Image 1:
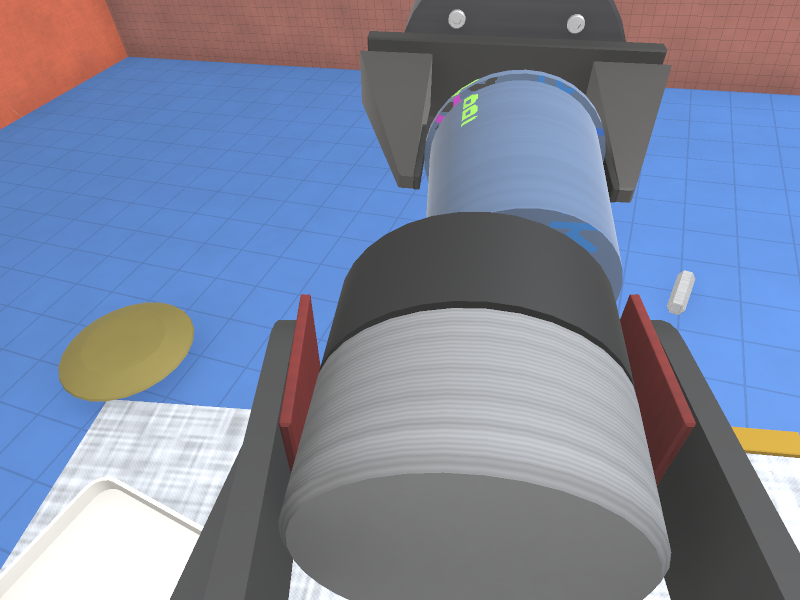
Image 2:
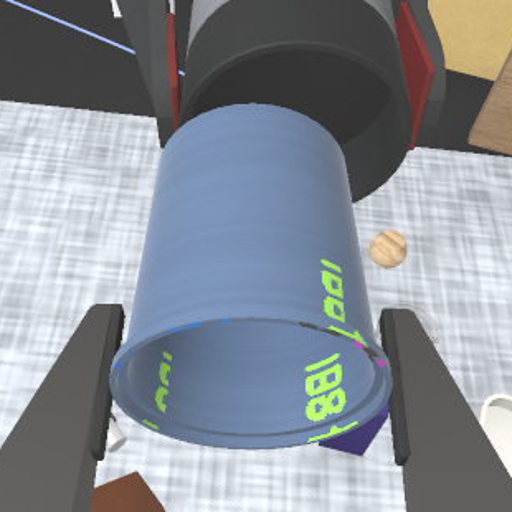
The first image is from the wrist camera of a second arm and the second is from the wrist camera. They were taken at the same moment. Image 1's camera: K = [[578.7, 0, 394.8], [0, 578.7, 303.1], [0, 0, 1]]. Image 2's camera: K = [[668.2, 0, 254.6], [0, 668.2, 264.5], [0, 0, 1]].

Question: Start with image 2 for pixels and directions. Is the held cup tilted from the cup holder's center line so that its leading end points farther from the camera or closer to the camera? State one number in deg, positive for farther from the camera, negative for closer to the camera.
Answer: 1
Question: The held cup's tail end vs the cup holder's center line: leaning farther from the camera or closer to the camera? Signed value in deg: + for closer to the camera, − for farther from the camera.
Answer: 1
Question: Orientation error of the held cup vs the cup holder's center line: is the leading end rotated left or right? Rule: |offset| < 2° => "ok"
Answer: ok
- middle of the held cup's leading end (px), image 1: [519, 287]
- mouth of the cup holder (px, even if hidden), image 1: [472, 322]
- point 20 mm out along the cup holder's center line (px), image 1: [475, 252]
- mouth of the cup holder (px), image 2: [294, 142]
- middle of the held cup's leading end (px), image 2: [252, 178]
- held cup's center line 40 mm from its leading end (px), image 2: [251, 352]
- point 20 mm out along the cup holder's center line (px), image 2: [297, 214]
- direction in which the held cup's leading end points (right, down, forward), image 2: [0.00, -0.79, 0.61]
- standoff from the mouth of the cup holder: 10.5 mm
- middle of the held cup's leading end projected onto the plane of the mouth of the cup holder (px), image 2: [253, 142]
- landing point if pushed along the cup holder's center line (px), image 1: [521, 327]
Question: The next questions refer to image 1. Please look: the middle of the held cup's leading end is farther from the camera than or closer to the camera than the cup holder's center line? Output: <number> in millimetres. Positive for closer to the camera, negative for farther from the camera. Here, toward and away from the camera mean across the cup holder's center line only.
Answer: -1.3
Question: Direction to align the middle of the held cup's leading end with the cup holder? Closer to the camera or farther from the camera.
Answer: closer
